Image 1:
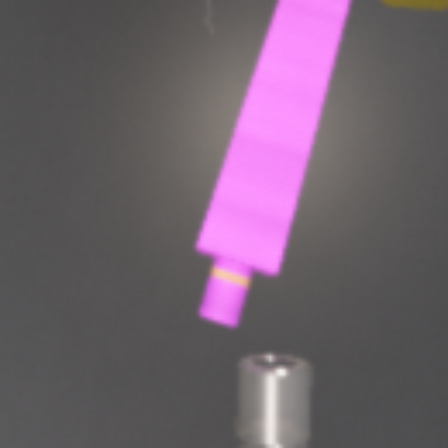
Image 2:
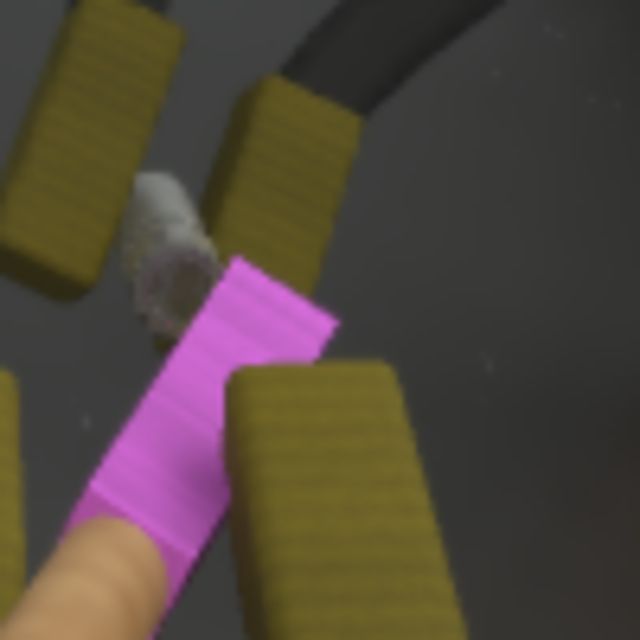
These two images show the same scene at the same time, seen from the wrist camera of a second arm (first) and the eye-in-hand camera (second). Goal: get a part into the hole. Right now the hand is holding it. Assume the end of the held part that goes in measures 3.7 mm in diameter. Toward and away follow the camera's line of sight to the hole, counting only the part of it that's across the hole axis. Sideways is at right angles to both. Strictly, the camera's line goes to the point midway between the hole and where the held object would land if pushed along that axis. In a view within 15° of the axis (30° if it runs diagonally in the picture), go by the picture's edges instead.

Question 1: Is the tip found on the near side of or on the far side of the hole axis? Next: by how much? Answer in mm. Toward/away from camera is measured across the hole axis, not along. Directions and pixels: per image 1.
2.5 mm to the near side
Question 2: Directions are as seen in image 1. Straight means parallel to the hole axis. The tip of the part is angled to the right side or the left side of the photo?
It is angled to the left side.
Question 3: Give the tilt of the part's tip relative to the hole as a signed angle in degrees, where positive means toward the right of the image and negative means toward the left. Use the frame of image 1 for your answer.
-16°
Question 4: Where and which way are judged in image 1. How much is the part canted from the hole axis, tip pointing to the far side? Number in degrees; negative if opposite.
-10
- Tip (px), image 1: (217, 320)
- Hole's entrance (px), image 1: (274, 362)
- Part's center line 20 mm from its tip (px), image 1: (278, 119)
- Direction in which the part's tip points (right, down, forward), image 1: [-0.31, 0.90, -0.31]
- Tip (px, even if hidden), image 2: (274, 317)
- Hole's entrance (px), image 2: (181, 293)
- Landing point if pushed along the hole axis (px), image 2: (265, 301)
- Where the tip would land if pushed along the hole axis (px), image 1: (216, 365)
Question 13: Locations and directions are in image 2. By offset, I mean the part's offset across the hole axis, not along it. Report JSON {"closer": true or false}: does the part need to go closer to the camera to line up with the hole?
{"closer": true}
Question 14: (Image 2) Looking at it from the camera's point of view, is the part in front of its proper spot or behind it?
behind
